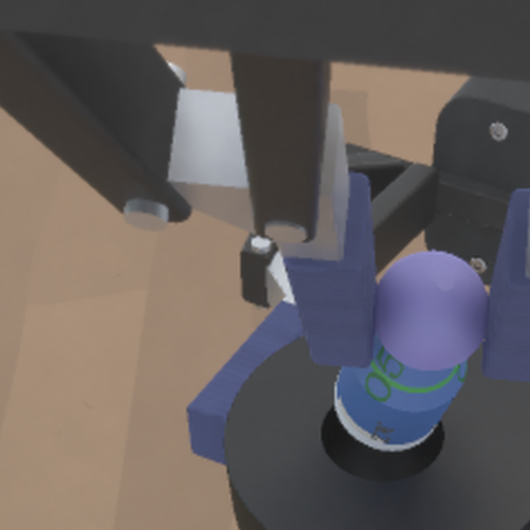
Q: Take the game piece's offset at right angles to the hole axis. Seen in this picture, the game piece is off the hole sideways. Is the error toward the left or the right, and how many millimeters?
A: Toward the right, 0.7 mm

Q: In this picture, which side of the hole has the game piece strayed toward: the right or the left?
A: It has strayed toward the right.

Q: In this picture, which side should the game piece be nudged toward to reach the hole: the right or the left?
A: It should be nudged toward the left.

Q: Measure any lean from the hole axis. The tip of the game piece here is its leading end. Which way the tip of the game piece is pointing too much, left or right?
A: It points too much to the left.

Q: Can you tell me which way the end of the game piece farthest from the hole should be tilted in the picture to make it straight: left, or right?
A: Left

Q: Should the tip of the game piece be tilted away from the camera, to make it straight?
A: No

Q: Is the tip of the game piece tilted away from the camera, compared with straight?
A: Yes

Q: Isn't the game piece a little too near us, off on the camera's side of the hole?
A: No

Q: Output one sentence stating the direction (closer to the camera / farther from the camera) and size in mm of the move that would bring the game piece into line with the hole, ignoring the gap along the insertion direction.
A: Move it 4.7 mm closer to the camera.

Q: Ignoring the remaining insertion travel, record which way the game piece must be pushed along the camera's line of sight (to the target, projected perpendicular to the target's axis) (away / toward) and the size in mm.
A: Toward, 4.7 mm
